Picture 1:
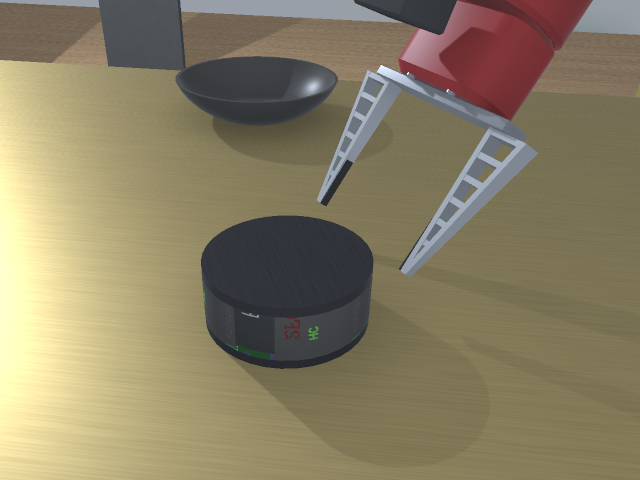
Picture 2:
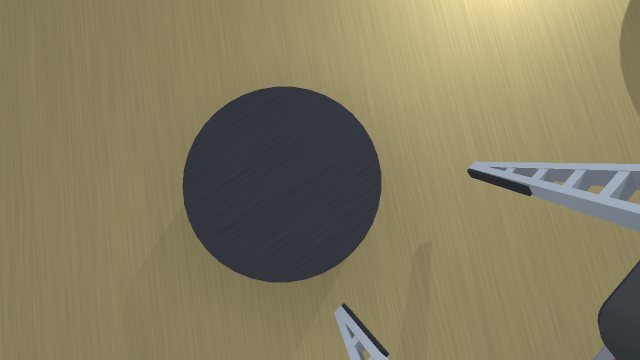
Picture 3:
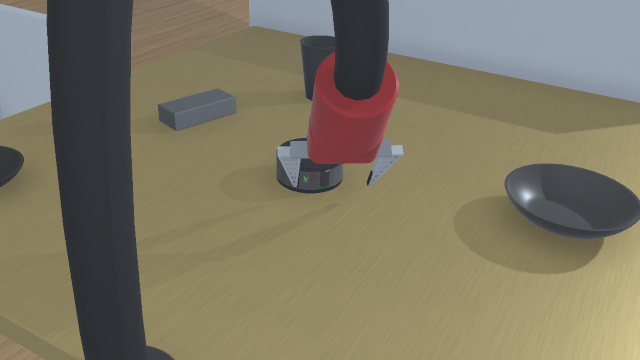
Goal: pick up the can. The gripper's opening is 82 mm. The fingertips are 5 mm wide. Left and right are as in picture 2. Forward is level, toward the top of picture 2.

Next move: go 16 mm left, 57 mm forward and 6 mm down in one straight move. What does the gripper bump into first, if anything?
The can
